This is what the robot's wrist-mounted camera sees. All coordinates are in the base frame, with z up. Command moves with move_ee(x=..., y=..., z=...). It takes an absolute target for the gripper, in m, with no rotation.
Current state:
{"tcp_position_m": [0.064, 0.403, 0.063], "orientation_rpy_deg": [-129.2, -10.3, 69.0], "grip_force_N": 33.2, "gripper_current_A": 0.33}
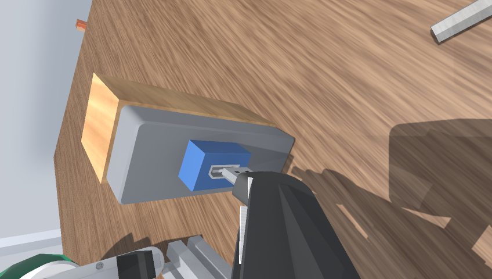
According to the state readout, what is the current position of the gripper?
[0.064, 0.403, 0.063]
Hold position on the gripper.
move_ee(x=0.064, y=0.403, z=0.063)
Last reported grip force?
33.2 N
